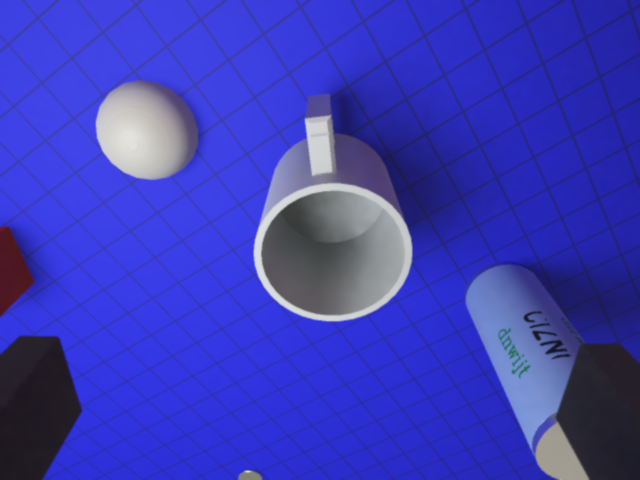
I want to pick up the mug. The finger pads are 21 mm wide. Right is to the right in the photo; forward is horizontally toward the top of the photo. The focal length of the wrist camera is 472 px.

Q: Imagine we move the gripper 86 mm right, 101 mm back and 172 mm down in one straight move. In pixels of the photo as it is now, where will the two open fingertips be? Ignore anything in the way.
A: (378, 300) and (540, 302)

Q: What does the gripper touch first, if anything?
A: The mug
